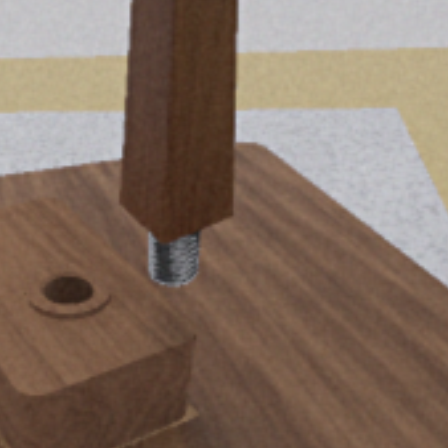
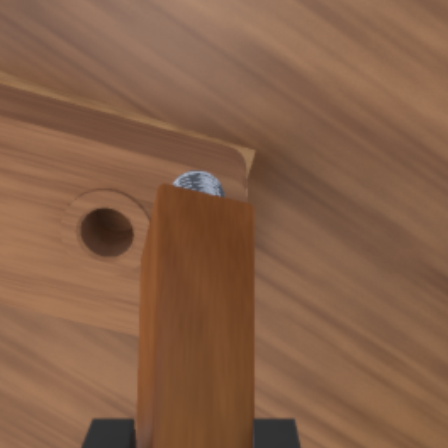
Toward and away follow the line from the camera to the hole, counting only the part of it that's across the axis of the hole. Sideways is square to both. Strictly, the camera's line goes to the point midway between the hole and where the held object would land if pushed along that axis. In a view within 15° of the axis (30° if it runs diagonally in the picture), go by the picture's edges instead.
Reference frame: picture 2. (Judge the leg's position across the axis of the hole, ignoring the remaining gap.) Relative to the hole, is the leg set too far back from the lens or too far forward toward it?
Too far forward toward the lens, 26.8 mm.

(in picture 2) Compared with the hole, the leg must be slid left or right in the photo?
Left

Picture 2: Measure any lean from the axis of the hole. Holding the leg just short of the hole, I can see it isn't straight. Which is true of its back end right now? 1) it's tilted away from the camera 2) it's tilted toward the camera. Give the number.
1

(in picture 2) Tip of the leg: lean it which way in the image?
Right

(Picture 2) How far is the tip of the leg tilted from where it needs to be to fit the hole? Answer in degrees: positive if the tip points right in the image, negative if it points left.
-5°

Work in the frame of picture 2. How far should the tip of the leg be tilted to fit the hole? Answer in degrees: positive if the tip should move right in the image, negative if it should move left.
+5°
